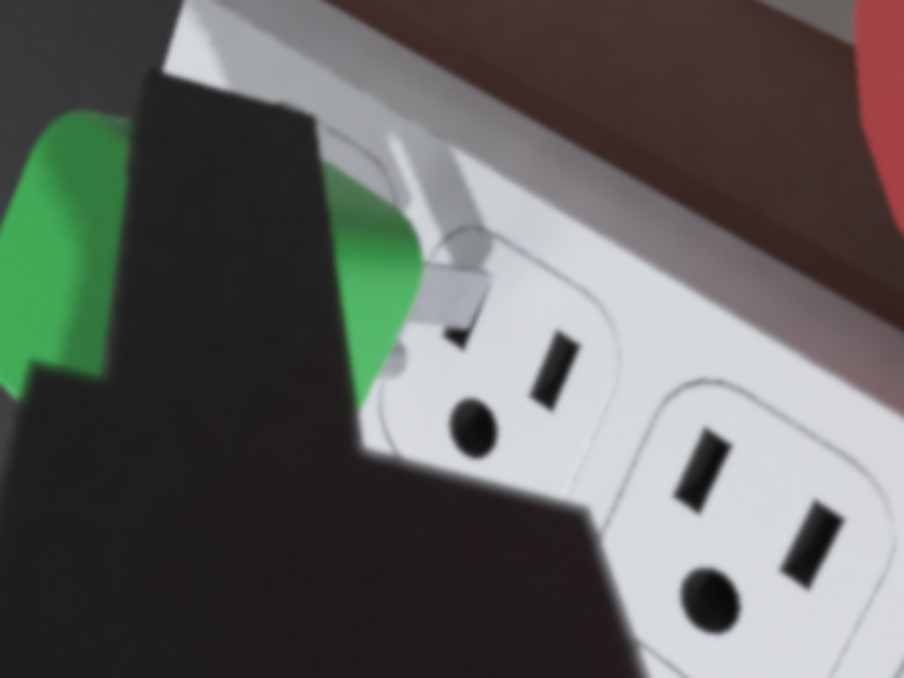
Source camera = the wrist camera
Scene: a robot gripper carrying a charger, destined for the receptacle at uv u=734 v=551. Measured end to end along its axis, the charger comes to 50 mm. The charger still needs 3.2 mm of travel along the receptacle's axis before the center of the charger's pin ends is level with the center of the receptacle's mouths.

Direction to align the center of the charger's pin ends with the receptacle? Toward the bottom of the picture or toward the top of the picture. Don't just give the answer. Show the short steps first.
Tip at [416, 311], receptacle at [734, 551]
Gap along the axis ≈ 3.2 mm
Pushed straight in, it lands at [434, 309]
Its miss has a component of 302.3 px toward the top of the picture
Scale that way ≈ 9.82 px/mm
Offset = 302.3 / 9.82 = 30.8 mm
Final answer: down
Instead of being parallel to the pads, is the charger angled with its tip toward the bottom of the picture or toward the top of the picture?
down
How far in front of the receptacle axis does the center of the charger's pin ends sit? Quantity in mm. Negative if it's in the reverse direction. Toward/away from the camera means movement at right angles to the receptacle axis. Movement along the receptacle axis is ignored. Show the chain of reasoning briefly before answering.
Tip at [416, 311], receptacle at [734, 551]
Gap along the axis ≈ 3.2 mm
Pushed straight in, it lands at [434, 309]
Its miss has a component of 230.0 px away from the viewer
Scale that way ≈ 8.06 px/mm
Offset = 230.0 / 8.06 = 28.5 mm
Final answer: -28.5
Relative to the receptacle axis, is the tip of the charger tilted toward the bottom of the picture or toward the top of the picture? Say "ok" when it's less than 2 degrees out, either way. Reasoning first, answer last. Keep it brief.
Tip at [416, 311]
30 mm back along its center line: [225, 292]
If it were straight, that would be at [218, 339]
The difference has a component of 43.5 px toward the top of the picture
At about 10.37 px/mm, that's 43.5 / 10.37 = 4.2 mm
Its back end leans asin(4.2 / 30) = 8° that way, so its tip points toward the bottom of the picture
Final answer: down
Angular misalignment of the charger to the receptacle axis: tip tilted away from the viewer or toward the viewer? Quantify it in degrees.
away, 4 degrees
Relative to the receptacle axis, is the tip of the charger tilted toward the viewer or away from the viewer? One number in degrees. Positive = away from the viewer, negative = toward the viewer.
4
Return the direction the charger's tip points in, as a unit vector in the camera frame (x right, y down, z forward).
[0.68, 0.07, 0.73]
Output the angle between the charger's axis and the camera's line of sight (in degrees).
38 degrees
